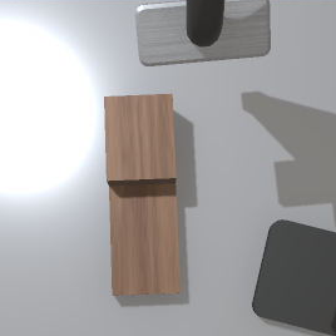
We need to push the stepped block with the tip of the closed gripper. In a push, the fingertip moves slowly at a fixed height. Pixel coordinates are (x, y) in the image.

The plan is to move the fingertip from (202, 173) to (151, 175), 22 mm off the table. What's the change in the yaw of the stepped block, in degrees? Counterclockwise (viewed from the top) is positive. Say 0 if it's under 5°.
0
